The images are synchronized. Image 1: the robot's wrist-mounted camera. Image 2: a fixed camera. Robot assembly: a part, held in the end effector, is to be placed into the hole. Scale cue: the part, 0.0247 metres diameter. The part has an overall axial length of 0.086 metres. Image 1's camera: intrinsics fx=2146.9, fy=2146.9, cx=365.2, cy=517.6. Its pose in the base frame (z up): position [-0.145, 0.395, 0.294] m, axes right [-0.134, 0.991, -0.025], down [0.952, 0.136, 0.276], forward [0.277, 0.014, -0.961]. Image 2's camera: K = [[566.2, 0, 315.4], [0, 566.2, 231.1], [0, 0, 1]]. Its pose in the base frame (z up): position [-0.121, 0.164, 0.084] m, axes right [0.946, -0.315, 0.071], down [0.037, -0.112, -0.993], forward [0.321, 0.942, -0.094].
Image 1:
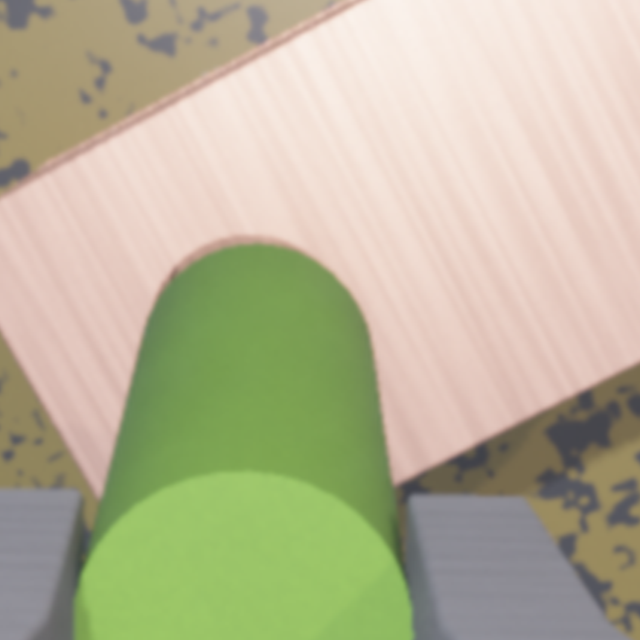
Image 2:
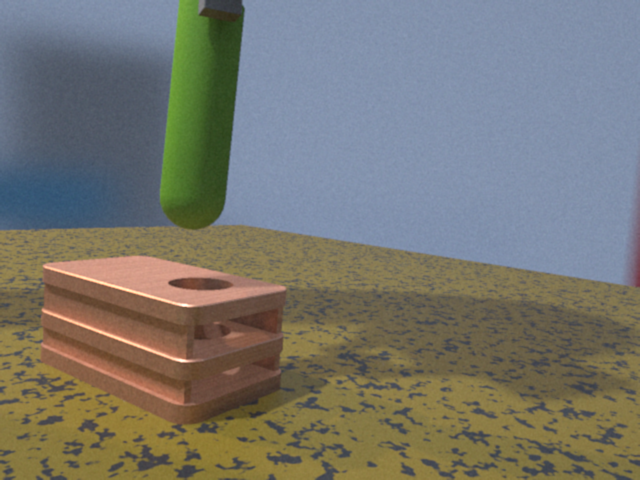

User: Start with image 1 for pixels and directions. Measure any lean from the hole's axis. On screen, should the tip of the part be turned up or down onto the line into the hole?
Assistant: down
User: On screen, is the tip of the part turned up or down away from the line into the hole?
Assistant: up
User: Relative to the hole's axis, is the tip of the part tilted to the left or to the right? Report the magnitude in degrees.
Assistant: 3° left
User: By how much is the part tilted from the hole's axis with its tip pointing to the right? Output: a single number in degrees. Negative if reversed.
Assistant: -3
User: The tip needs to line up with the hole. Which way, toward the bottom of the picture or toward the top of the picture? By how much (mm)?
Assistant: 4.8 mm down
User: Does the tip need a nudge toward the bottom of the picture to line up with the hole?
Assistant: Yes
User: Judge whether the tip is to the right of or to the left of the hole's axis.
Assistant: Right
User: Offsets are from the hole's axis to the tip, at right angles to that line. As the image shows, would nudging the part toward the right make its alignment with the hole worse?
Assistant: Yes
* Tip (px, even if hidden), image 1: (258, 331)
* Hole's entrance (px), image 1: (251, 337)
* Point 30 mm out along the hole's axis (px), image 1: (230, 392)
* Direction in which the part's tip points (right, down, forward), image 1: [-0.03, -0.34, 0.94]
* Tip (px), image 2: (189, 229)
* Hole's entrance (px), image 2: (201, 283)
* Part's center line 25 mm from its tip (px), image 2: (196, 164)
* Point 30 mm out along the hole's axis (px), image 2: (205, 206)
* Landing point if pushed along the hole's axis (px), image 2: (187, 282)
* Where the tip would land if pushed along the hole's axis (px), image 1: (270, 298)
